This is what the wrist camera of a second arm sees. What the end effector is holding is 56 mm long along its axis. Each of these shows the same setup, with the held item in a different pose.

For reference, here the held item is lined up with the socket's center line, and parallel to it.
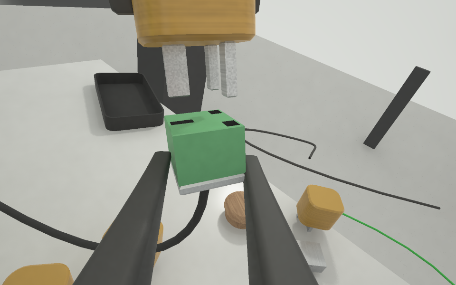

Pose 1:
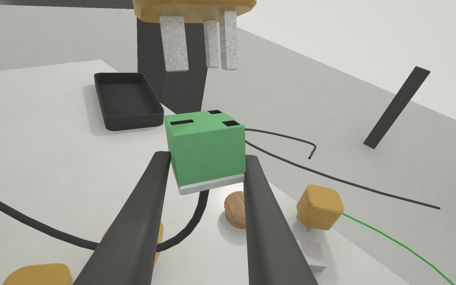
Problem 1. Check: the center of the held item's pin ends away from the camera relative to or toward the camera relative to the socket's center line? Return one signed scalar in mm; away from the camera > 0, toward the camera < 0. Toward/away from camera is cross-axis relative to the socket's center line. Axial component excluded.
-0.2

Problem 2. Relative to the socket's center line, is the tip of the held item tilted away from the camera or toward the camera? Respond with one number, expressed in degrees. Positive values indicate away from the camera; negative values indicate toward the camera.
0
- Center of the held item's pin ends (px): (196, 70)

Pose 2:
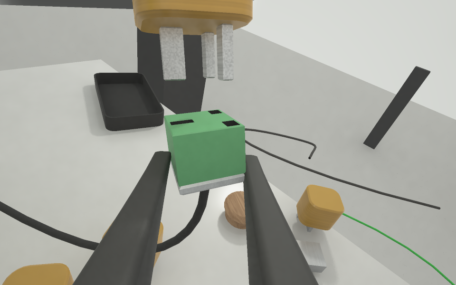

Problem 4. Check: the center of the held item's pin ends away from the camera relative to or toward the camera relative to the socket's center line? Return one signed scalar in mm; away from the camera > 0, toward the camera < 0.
2.1

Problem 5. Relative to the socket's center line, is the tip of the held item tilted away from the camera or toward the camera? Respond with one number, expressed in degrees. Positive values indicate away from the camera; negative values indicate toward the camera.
-2
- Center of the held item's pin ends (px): (193, 79)

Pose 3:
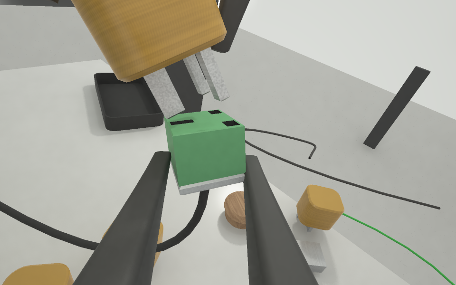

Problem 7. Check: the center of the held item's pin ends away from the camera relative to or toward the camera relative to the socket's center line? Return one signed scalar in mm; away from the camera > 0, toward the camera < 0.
-0.5

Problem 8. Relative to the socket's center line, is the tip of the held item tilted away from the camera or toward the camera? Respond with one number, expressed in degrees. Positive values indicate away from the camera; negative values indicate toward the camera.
4
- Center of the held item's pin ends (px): (192, 105)
